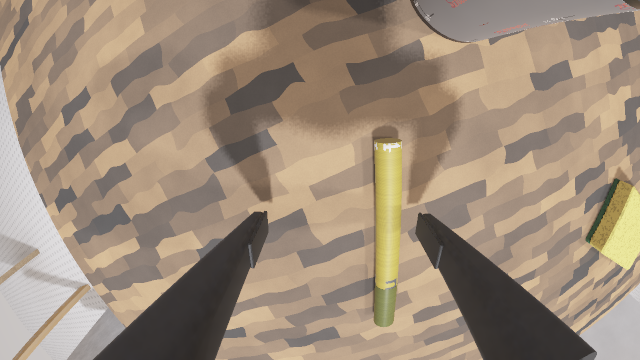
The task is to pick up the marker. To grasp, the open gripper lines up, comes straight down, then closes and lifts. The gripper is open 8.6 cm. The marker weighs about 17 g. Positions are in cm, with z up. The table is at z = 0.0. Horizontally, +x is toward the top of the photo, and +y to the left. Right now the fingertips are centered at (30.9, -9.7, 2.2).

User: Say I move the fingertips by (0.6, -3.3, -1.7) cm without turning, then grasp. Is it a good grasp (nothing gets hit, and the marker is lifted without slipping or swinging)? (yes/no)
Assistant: yes

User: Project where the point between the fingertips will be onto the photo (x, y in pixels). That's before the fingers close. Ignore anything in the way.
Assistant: (395, 201)

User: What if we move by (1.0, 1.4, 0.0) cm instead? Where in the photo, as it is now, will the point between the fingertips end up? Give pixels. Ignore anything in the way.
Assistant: (318, 206)

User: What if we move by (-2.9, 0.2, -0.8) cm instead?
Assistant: (337, 257)
